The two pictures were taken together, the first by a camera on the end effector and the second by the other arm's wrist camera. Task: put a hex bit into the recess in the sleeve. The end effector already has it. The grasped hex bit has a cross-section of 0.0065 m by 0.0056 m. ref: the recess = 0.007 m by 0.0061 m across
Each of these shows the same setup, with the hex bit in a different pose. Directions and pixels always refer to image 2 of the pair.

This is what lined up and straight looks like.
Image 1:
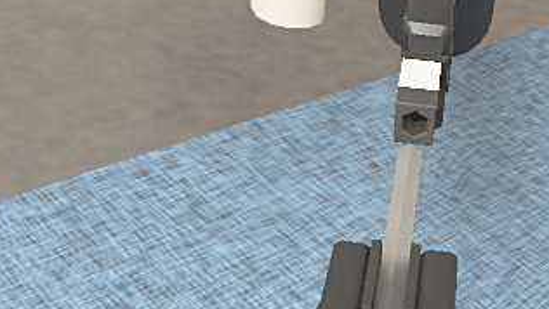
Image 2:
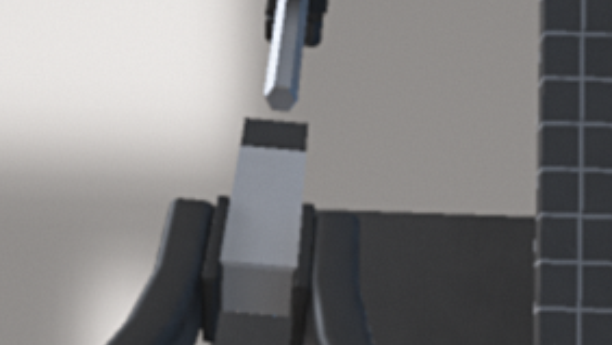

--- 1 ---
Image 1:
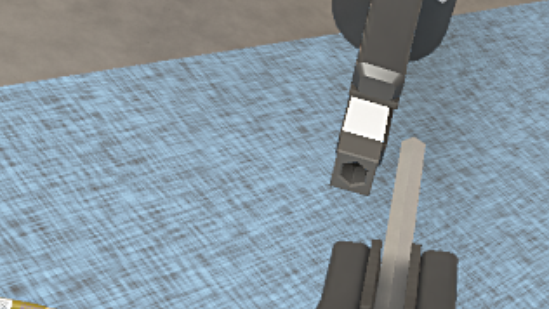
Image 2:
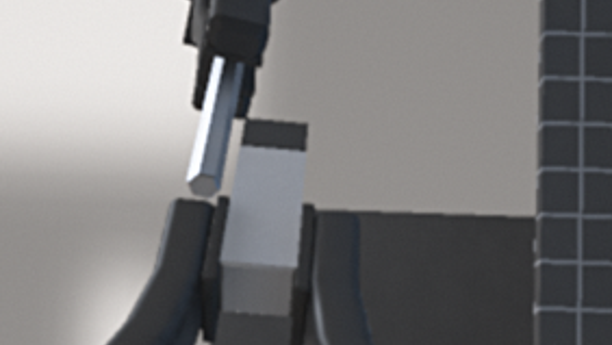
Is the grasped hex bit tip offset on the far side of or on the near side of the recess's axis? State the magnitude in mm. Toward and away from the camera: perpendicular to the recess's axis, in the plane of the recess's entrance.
Far side, 13.3 mm
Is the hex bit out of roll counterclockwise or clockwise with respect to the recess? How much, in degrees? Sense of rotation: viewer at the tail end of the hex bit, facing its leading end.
Counterclockwise, 10.4°
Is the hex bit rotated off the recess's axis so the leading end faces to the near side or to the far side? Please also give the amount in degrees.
0.0°
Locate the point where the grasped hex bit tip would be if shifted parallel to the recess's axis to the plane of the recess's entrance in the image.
x=203, y=190

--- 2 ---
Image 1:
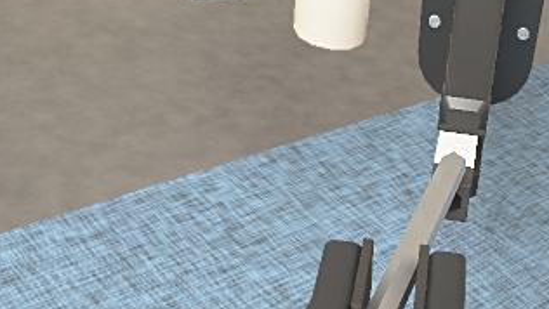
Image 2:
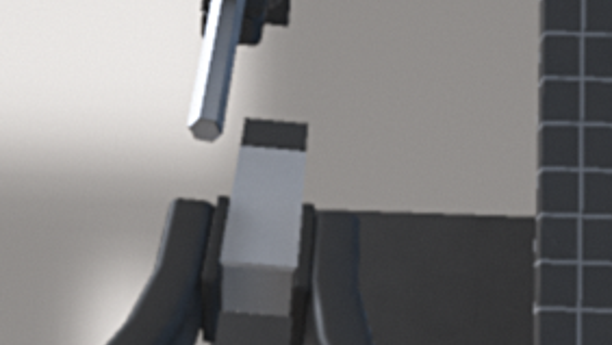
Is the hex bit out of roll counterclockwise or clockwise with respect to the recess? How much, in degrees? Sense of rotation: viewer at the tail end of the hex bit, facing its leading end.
Counterclockwise, 7.3°
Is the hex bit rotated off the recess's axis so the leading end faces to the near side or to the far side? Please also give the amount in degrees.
Far side, 8.8°
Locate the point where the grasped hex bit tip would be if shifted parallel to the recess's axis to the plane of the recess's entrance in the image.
x=203, y=137
